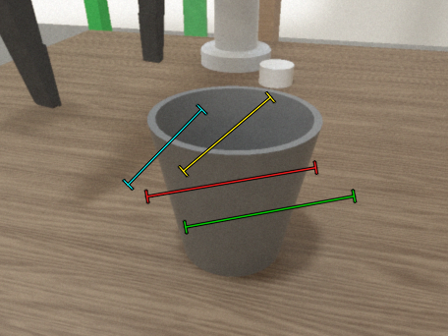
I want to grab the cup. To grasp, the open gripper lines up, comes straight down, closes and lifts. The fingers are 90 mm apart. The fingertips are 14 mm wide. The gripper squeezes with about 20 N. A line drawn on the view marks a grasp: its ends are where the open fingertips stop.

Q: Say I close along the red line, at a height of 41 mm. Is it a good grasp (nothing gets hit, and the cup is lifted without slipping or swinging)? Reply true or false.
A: true
